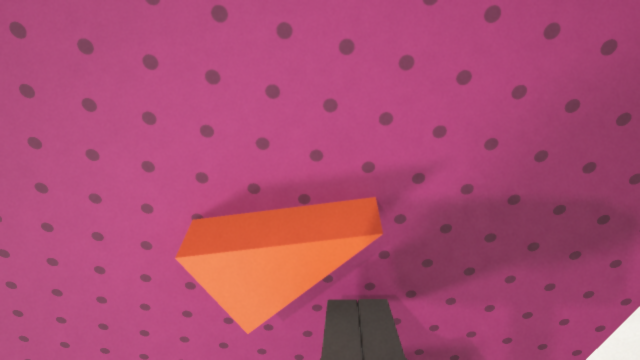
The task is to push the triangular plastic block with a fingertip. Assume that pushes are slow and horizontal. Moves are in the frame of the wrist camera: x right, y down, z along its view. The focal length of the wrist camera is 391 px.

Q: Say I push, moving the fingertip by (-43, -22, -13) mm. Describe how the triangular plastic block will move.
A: It slides, and turns clockwise by about 45° (seen from above).
